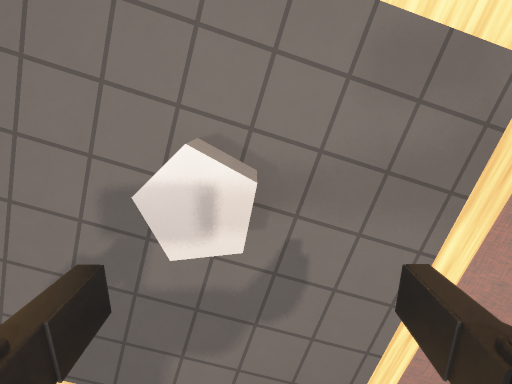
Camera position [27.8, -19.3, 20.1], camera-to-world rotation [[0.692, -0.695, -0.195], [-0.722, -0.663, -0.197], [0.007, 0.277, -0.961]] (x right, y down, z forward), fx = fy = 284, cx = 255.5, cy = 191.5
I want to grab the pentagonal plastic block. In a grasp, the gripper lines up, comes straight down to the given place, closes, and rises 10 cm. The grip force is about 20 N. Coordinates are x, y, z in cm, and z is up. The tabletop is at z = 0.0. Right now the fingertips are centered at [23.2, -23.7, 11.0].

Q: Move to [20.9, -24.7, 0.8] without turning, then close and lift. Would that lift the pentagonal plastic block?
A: No.
